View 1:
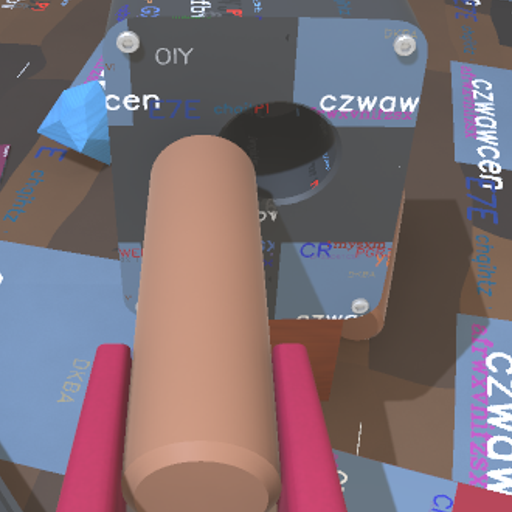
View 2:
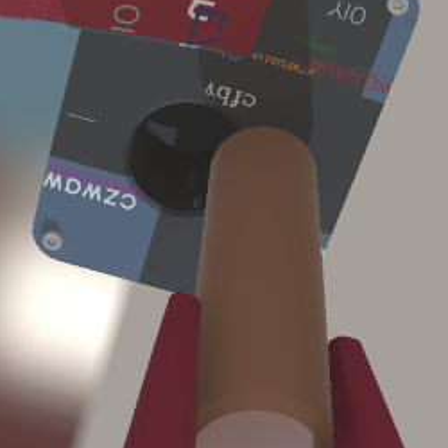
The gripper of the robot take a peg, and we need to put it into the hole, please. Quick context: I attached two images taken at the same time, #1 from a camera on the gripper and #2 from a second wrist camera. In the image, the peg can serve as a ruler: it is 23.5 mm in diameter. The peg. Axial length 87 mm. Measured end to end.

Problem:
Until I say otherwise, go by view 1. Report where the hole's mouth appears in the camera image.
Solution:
[277, 155]
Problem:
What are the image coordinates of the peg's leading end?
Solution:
[203, 175]
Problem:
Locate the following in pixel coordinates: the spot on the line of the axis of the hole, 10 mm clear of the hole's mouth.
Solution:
[281, 183]
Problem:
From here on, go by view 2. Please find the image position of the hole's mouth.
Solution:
[186, 160]
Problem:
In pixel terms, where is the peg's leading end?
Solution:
[263, 169]
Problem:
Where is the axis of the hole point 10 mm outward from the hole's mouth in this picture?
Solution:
[184, 178]
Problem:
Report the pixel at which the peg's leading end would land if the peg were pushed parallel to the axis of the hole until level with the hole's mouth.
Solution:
[263, 165]
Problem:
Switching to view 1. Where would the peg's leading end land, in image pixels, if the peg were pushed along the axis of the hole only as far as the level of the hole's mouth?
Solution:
[203, 169]
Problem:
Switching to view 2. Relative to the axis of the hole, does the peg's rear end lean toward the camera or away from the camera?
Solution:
away
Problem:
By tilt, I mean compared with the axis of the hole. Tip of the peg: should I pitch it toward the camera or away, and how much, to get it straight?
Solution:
Away, 5.1°
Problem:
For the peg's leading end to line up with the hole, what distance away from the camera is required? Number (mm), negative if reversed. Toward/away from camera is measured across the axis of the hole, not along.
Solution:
0
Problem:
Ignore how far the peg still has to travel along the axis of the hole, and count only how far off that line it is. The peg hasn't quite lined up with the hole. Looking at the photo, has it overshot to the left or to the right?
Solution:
It has overshot to the right.
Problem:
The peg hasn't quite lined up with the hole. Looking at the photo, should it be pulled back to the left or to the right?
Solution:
It should be pulled back to the left.
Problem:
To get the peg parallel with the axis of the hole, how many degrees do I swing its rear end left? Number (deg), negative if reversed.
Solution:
-1.0
